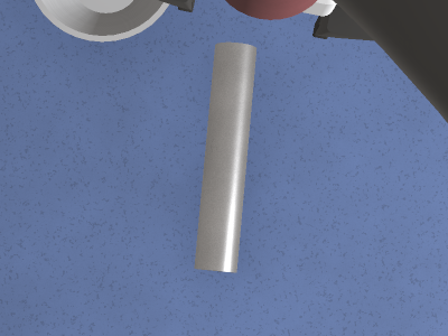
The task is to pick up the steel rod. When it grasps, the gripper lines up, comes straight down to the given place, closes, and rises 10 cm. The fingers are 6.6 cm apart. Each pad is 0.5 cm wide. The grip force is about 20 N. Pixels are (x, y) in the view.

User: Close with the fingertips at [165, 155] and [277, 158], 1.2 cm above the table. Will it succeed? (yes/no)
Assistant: yes
